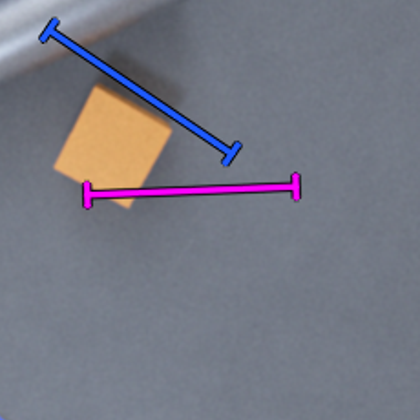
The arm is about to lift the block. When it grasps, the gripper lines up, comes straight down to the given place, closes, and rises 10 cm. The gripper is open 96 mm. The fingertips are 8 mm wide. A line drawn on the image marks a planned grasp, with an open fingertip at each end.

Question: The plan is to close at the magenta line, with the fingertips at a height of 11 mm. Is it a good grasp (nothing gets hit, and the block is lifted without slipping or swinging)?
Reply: No
